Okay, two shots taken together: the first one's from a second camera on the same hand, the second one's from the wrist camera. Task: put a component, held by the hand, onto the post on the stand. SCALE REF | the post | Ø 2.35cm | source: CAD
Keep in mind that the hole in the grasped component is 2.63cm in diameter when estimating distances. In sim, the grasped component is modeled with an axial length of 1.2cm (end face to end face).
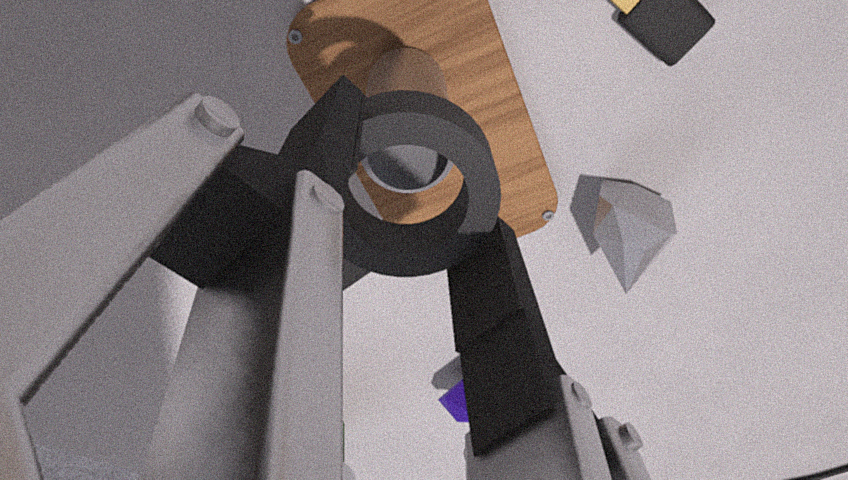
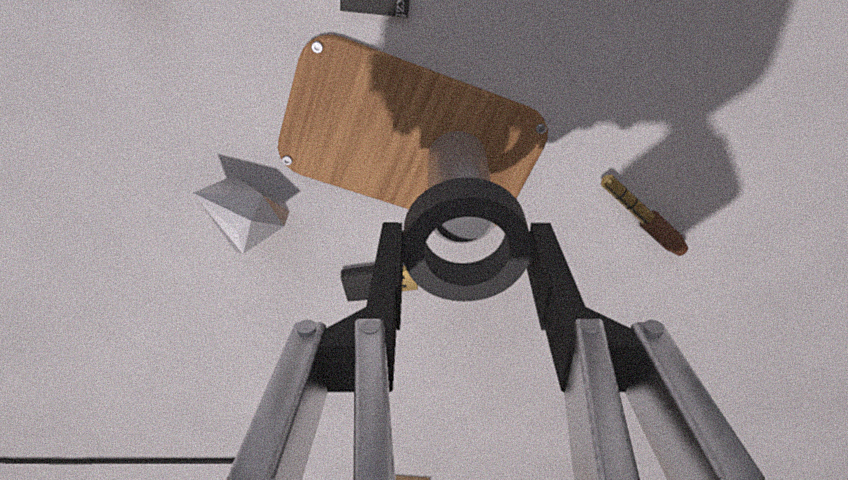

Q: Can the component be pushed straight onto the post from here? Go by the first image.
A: Yes. It's lined up and straight, so push it straight on.
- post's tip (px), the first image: (408, 154)
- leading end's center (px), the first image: (405, 175)
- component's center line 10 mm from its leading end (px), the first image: (405, 197)
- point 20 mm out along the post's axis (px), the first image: (409, 198)
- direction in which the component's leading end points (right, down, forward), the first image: [-0.03, -0.57, 0.82]
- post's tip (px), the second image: (463, 218)
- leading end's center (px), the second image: (464, 230)
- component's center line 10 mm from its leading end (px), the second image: (466, 248)
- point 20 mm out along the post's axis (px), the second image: (466, 254)
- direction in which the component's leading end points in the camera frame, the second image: [0.00, -0.58, 0.82]
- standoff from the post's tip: 0.87 cm
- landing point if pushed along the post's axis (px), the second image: (463, 216)
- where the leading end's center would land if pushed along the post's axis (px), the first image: (405, 157)
